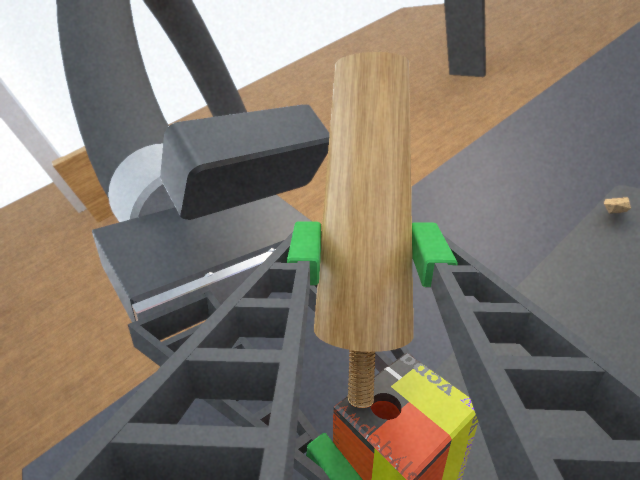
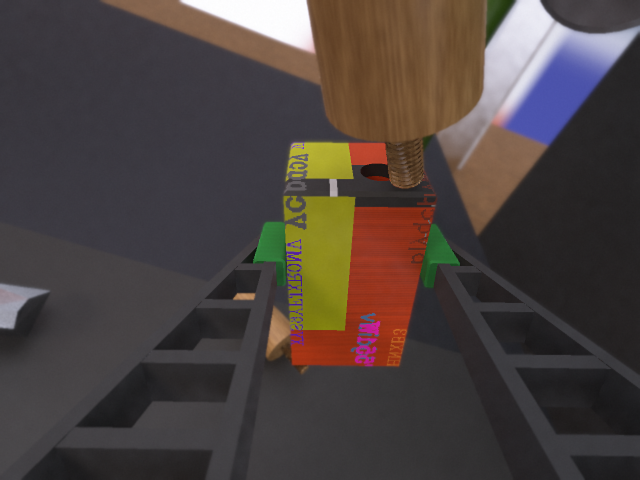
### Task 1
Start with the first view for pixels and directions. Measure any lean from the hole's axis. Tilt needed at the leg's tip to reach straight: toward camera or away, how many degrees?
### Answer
Away, 20°

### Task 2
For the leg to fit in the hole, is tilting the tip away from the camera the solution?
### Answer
Yes

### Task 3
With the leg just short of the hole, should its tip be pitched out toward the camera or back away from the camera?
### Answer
Back away from the camera

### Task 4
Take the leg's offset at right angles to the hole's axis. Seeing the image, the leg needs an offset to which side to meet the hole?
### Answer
The right

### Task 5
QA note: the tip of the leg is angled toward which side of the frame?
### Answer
Right

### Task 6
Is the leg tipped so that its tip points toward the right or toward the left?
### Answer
Its tip points toward the right.
